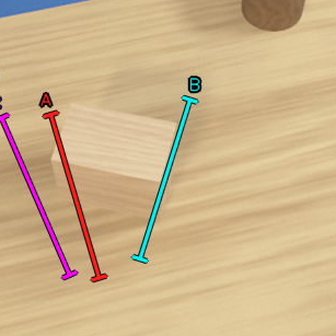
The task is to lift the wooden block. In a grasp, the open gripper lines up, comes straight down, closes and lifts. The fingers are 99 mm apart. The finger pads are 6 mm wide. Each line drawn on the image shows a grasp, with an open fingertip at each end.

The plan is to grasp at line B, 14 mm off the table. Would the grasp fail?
No.
